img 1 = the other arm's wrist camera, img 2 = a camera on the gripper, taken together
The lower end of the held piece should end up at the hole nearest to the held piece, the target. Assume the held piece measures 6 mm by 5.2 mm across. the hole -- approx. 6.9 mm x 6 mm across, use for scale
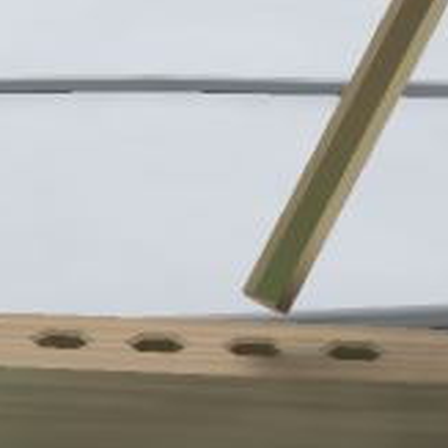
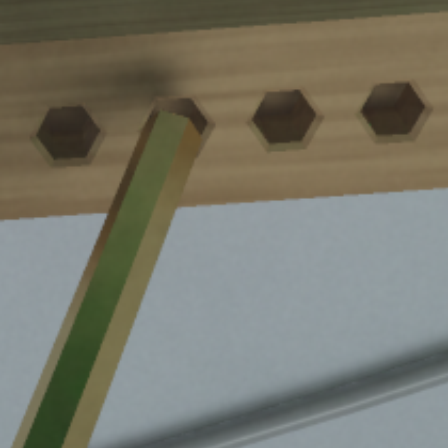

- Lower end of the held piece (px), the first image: (263, 304)
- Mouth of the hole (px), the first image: (255, 346)
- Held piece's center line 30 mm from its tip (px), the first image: (383, 72)
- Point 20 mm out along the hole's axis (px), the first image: (263, 181)
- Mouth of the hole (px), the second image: (176, 127)
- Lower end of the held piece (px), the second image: (174, 128)
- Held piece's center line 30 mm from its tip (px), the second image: (74, 383)
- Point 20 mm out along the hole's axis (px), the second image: (201, 225)
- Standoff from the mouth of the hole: 6.2 mm
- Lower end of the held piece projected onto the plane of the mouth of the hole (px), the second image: (167, 101)
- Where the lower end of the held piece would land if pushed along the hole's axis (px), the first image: (261, 354)
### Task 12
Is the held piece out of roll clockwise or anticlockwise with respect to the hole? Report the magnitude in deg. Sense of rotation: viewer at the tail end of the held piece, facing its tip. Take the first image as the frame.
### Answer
Clockwise, 7°
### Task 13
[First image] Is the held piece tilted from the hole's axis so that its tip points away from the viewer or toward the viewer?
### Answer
Toward
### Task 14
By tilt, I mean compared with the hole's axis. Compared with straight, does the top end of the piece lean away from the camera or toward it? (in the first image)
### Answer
away
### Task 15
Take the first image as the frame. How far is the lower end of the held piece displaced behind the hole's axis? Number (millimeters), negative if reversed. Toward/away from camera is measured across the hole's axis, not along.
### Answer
-3.1
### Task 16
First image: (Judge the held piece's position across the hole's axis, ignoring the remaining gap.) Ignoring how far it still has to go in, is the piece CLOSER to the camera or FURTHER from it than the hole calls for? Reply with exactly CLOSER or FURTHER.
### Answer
CLOSER
